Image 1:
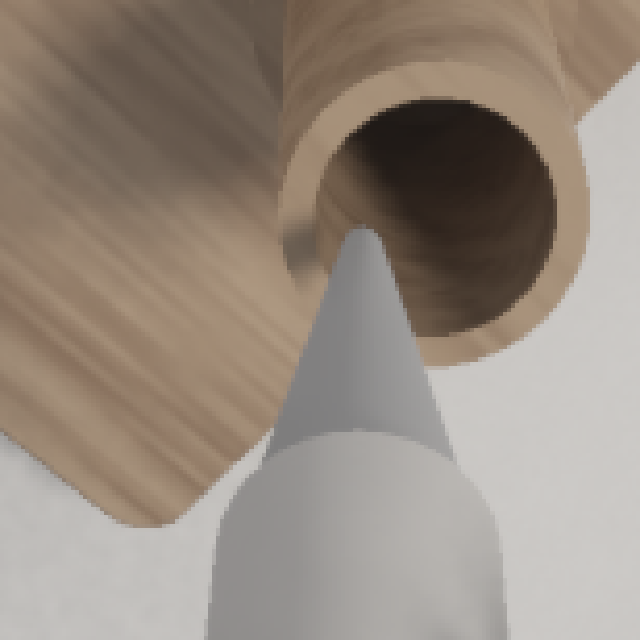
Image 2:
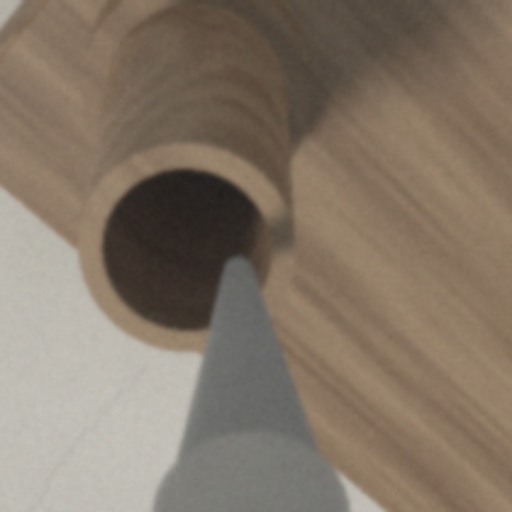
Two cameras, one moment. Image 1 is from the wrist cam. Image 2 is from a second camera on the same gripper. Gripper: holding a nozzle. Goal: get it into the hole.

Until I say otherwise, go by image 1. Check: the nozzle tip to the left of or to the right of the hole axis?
left
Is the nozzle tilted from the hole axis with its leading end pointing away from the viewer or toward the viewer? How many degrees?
away, 1 degree
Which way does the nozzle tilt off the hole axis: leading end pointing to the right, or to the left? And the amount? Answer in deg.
right, 1 degree
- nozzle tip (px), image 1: (362, 246)
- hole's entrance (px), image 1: (434, 221)
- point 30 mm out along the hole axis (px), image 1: (467, 530)
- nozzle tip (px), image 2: (238, 269)
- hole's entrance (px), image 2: (187, 252)
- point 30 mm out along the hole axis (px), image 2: (173, 482)
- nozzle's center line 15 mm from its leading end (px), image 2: (244, 378)
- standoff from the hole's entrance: 0.29 cm
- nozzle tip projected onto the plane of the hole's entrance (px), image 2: (238, 251)
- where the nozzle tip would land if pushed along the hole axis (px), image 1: (361, 222)
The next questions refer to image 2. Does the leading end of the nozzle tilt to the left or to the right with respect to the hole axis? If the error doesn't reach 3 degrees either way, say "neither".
neither
